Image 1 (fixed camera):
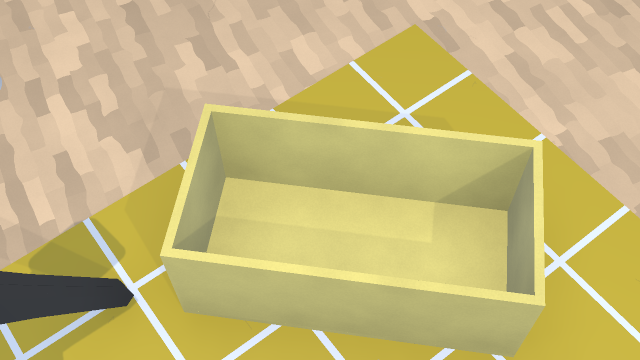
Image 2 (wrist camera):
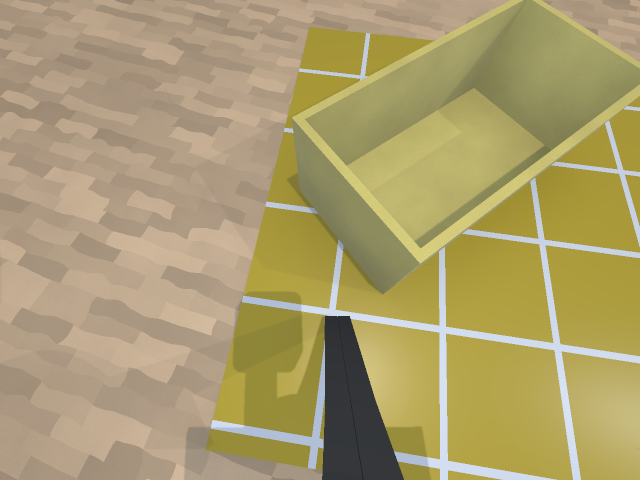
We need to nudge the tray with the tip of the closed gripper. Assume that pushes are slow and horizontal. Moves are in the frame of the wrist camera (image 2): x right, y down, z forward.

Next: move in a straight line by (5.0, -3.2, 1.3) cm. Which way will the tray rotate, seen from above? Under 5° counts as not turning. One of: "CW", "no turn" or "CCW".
CCW

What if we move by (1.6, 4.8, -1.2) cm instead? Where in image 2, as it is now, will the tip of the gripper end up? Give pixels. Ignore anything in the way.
(373, 432)
